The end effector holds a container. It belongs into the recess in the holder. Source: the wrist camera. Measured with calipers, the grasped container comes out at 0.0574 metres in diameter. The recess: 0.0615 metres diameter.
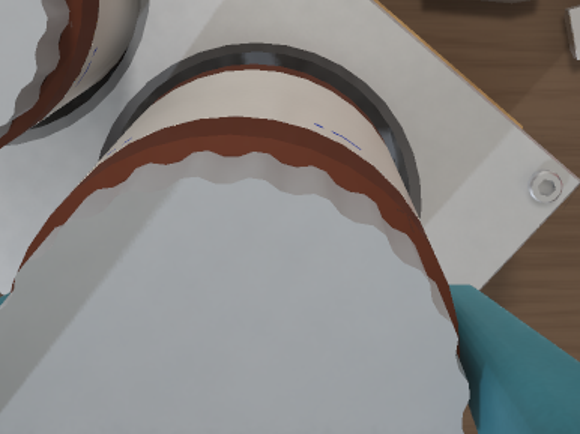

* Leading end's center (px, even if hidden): (255, 205)
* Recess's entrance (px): (257, 206)
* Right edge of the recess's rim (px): (408, 228)
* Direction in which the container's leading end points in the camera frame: [0.01, -0.18, 0.98]
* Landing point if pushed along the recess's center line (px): (255, 205)
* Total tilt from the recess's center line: 0 degrees
